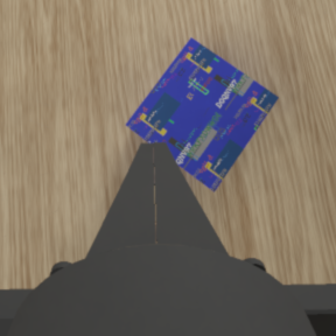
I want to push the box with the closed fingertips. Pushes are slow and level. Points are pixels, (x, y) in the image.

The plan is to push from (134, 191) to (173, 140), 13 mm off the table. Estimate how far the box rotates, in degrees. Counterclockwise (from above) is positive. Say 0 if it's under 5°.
0

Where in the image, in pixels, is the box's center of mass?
(195, 116)
